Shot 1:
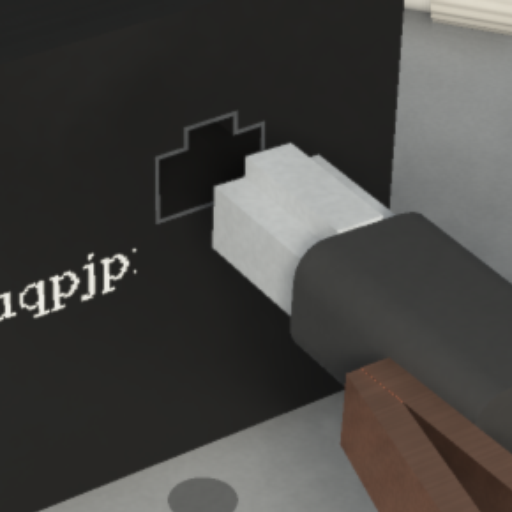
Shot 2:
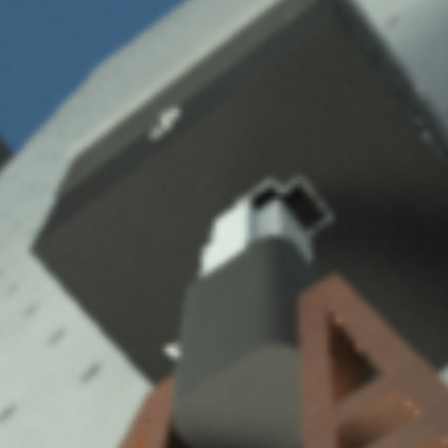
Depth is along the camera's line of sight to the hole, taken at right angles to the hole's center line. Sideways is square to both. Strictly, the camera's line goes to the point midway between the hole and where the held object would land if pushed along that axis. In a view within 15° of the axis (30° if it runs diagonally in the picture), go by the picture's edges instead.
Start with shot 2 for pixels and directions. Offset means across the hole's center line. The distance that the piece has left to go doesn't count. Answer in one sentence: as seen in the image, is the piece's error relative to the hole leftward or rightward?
Its error is leftward.
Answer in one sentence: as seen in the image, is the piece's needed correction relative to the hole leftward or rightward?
Its needed correction is rightward.
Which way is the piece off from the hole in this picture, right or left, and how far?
Left, 3 mm
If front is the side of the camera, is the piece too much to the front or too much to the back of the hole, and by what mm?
Too much to the front, 2 mm.
